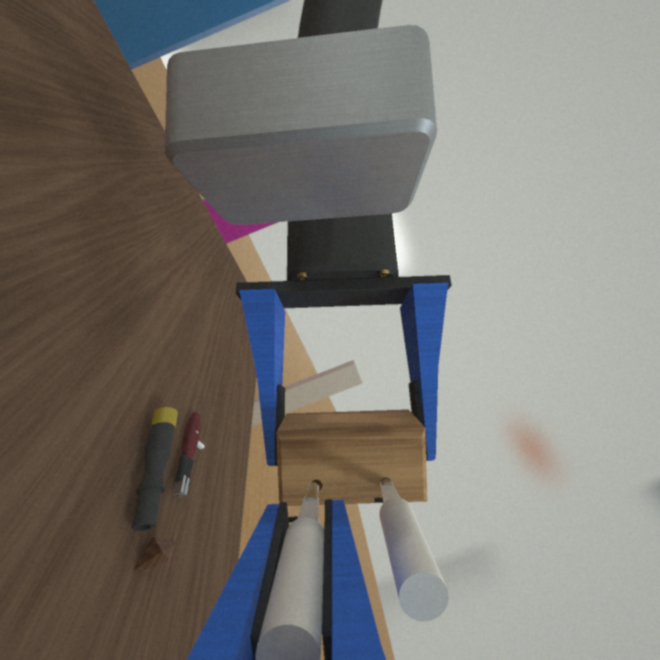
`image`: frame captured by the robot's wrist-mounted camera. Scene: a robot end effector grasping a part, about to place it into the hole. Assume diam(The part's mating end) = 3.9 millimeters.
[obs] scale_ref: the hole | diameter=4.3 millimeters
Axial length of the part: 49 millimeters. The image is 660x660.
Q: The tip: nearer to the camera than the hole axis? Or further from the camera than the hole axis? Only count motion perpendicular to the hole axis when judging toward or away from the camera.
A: Nearer
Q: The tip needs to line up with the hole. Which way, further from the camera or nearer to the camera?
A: Further
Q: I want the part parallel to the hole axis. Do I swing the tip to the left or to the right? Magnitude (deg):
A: Left, 0.8 deg
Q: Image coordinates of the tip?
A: [313, 488]
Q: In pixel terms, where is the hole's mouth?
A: [316, 485]
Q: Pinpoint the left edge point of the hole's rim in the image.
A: [310, 484]
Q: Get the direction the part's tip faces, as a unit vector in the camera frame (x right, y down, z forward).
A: [0.02, 0.00, 1.00]
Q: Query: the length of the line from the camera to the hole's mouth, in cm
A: 11.7 cm
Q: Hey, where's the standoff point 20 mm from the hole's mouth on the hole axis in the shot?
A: [312, 523]
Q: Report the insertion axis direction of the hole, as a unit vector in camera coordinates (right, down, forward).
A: [0.00, -0.01, 1.00]
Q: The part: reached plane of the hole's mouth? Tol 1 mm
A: No
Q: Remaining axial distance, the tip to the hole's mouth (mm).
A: 8.5 mm
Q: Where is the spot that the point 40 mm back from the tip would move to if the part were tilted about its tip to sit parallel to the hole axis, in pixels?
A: [298, 606]
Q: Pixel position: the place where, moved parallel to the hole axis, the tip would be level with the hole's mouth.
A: [314, 474]
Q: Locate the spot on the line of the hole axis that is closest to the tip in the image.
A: [315, 499]
